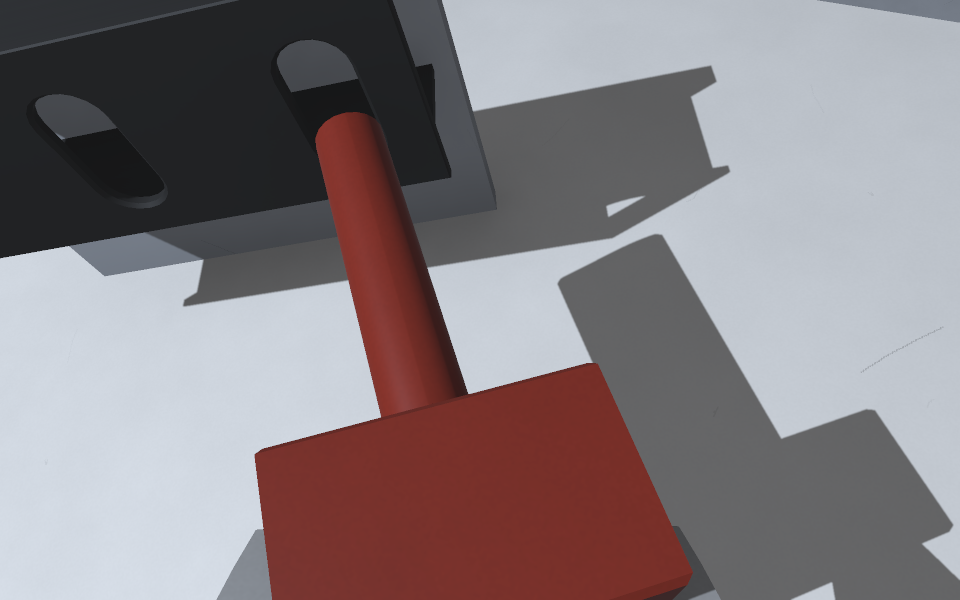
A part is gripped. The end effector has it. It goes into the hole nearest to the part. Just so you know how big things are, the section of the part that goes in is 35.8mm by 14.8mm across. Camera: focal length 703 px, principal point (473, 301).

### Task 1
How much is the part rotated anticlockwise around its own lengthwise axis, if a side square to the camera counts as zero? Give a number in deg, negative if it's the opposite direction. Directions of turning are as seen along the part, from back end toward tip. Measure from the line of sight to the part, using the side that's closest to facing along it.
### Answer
-4
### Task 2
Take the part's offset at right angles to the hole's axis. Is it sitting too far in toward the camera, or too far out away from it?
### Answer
Too far out away from it
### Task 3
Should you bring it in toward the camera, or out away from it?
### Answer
In toward the camera
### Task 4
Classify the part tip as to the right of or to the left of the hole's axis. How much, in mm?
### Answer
right, 6.1 mm
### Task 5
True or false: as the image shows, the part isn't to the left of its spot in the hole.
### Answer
True
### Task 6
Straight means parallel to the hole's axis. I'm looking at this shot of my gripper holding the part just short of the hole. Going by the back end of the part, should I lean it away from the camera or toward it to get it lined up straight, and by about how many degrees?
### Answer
Away from the camera, 5°
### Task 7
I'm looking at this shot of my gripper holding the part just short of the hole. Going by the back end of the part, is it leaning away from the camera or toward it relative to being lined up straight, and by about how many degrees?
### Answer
Toward the camera, 5°
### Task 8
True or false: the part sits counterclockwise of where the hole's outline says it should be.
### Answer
False.
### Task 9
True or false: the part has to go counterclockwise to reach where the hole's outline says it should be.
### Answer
True.
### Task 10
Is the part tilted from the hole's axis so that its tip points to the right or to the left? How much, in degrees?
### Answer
left, 13°
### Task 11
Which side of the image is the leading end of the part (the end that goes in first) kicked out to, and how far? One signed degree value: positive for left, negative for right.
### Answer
13°
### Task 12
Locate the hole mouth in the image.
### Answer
(332, 110)
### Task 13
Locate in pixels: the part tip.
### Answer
(355, 171)
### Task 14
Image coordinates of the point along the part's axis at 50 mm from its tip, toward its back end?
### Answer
(405, 350)
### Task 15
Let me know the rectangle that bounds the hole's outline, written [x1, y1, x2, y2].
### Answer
[275, 43, 383, 166]
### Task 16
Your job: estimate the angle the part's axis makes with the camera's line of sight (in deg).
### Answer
44°
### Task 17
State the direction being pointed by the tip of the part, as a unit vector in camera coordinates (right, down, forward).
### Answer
[-0.28, -0.79, 0.55]
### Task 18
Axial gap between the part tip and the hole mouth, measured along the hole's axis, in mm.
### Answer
13.7 mm
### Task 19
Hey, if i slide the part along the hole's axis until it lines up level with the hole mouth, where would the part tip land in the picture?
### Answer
(358, 128)
